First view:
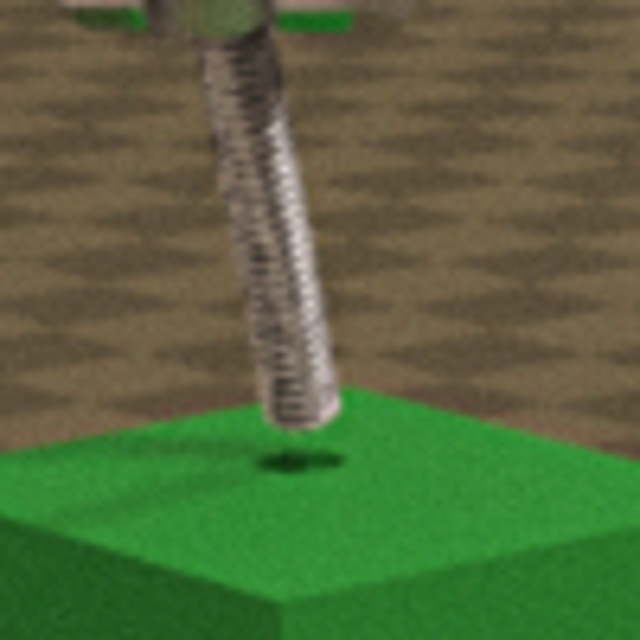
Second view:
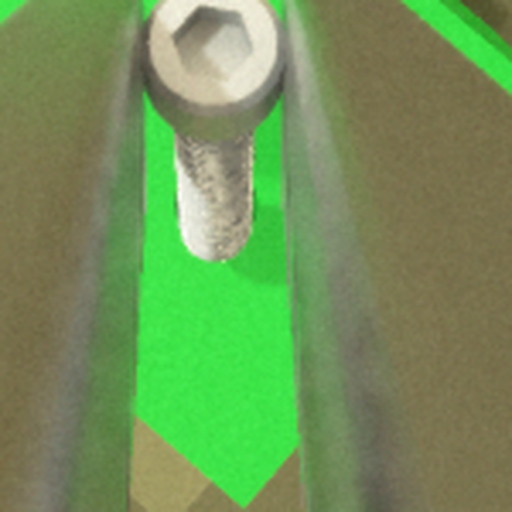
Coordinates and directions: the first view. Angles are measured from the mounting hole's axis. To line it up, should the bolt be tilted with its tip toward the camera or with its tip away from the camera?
Tilt it 28° with its tip toward the camera.
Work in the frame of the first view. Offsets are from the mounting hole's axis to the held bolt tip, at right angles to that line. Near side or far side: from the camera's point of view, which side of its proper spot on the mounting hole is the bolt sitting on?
Far side
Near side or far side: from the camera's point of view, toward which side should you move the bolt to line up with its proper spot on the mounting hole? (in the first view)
Near side
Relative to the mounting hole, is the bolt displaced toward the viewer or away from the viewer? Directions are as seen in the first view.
Away from the viewer
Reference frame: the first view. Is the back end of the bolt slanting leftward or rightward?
It slants leftward.
